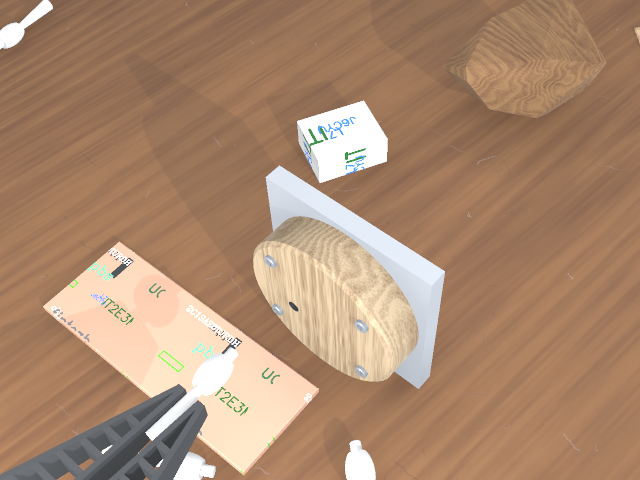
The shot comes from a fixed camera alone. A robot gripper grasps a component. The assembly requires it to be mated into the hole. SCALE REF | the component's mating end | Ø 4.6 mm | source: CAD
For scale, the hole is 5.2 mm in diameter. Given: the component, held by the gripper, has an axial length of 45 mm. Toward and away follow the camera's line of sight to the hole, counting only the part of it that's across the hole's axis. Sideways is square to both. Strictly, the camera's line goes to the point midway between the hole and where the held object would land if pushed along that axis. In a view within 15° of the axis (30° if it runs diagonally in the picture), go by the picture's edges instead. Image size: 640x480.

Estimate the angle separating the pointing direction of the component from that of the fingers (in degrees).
3
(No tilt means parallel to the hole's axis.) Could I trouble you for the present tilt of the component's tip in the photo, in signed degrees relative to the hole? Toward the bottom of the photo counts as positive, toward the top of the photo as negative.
-3°
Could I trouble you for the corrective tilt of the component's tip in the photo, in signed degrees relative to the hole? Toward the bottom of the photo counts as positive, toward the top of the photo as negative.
+3°
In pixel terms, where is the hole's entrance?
(293, 306)
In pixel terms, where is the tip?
(234, 351)
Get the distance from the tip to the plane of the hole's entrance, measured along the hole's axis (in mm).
31
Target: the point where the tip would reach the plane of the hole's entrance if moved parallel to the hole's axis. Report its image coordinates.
(286, 300)
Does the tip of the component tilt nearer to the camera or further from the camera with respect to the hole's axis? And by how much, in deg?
1° further
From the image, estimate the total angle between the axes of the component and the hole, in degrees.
3
